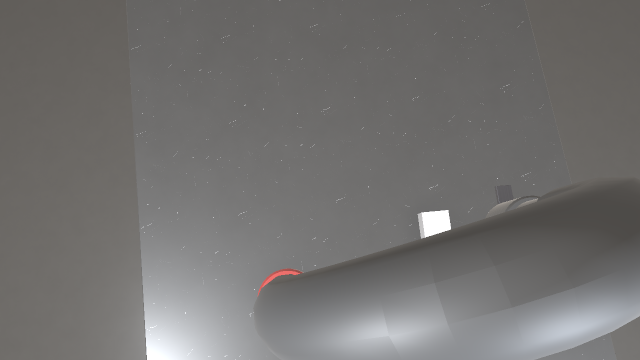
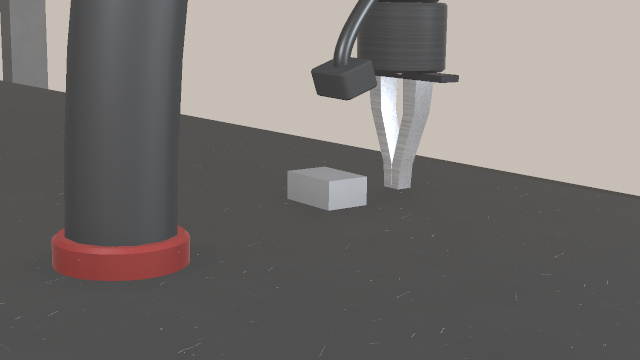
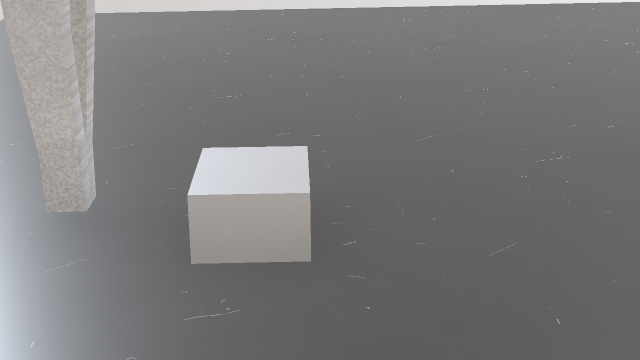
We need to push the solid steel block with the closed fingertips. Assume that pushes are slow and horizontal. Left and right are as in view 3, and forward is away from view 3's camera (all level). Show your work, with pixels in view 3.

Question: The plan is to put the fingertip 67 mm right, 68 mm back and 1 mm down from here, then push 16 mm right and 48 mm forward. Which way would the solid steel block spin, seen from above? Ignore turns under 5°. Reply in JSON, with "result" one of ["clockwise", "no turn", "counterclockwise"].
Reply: Center of mass: [253, 200]
Path: [231, 275] to [287, 223]
Looking along the push, its line passes 15 mm right of the center of mass.
Pushing on the right turns it counterclockwise.
Answer: {"result": "counterclockwise"}
